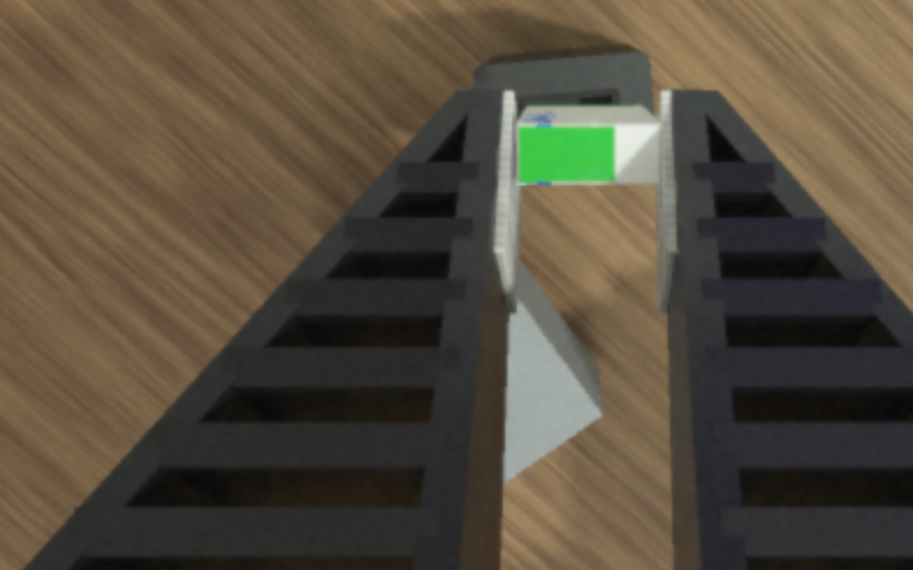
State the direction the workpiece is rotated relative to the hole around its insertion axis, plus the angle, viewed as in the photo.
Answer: clockwise, 4.9°
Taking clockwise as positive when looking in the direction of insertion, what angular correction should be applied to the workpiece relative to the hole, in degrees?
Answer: -4.9°
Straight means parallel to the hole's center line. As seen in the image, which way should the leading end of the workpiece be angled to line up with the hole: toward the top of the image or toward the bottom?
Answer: top
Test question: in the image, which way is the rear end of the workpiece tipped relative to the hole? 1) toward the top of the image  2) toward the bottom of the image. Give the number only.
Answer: 1
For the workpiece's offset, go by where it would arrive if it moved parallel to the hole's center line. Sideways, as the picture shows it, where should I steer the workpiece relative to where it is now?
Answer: Further left
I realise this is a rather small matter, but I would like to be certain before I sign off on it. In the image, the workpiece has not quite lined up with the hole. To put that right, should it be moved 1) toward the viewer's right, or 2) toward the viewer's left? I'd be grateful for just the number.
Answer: 2
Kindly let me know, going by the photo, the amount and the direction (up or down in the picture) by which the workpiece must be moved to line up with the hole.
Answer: Down, 3 mm
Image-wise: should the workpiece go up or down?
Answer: Down
